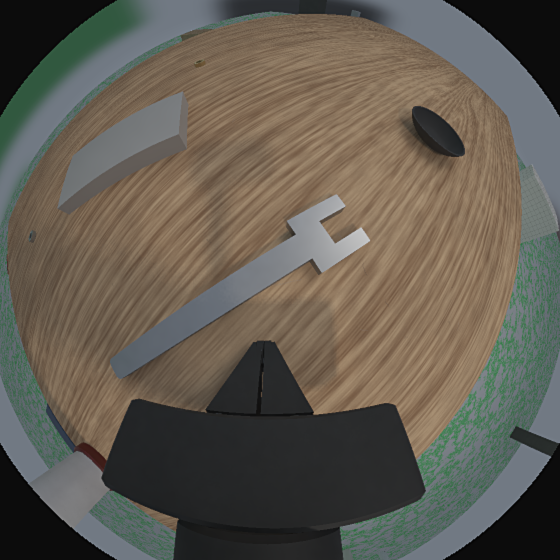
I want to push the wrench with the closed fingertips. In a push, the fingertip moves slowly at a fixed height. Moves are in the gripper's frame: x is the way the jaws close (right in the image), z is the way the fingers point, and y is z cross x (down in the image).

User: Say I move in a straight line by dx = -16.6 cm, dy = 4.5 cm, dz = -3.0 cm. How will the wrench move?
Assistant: It slides along with almost no turn.
